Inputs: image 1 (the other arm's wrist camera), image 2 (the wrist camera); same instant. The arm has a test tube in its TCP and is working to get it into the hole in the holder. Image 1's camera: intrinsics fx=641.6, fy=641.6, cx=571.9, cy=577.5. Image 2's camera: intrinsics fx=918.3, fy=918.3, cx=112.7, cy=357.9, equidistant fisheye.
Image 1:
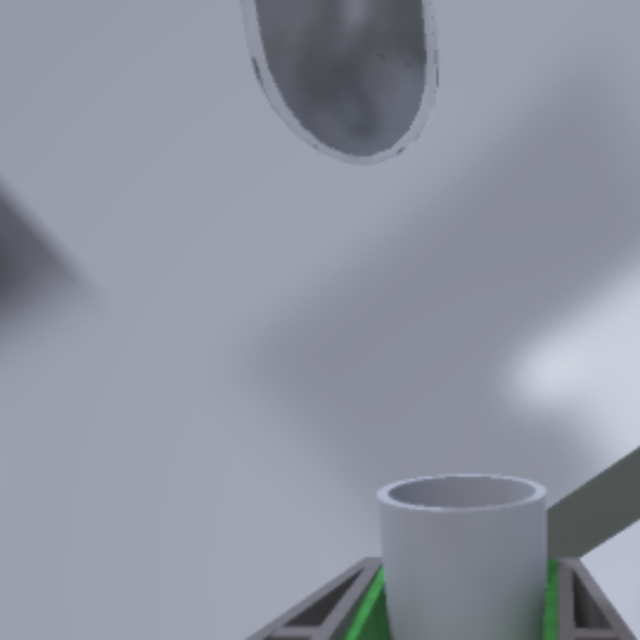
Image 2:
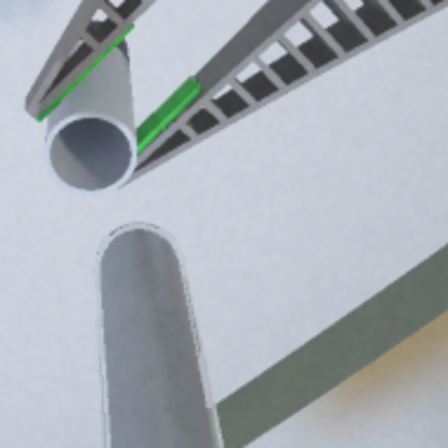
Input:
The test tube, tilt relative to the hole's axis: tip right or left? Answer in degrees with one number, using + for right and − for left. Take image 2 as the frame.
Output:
-2

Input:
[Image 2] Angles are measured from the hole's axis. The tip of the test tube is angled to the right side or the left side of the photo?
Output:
It is angled to the left side.

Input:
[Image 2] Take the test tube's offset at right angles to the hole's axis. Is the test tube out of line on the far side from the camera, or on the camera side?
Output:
On the far side from the camera, 3 mm.

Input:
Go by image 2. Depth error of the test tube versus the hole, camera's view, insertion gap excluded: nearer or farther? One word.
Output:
farther
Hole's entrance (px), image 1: [463, 490]
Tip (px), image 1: [359, 161]
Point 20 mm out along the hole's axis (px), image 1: [456, 338]
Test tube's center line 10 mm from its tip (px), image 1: [346, 51]
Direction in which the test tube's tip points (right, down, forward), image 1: [0.02, 0.93, 0.36]
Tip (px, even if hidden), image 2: [136, 244]
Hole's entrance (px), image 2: [90, 154]
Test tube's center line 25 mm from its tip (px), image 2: [145, 313]
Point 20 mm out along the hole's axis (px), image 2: [89, 192]
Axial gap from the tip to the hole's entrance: 38 mm
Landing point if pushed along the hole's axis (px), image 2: [130, 164]
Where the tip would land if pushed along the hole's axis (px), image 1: [388, 498]
